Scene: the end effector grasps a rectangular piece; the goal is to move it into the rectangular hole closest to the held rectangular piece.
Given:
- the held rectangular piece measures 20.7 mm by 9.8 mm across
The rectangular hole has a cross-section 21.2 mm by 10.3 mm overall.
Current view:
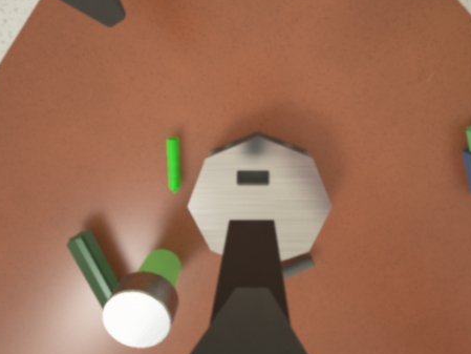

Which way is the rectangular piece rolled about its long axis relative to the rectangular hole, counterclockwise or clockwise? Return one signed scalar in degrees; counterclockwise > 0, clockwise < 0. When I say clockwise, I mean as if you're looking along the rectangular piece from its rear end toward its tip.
0
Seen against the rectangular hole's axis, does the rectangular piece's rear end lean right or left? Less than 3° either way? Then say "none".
none
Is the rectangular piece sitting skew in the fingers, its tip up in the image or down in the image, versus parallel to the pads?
down
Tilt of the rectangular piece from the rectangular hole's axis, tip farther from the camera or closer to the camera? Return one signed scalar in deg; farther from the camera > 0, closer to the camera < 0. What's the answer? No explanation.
3
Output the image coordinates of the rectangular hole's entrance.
(252, 178)
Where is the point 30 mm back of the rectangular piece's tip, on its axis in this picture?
(250, 282)
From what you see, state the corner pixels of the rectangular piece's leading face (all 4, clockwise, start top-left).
(228, 219), (274, 219), (274, 239), (229, 239)
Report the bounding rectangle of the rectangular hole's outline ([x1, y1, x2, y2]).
[236, 171, 269, 185]
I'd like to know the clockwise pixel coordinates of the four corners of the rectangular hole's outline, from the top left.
(236, 171), (268, 171), (269, 185), (237, 185)
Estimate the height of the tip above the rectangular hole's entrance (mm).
53.9 mm
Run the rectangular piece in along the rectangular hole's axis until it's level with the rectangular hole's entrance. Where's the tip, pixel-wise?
(253, 178)
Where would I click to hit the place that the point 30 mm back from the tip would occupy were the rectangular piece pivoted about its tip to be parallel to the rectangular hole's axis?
(250, 286)
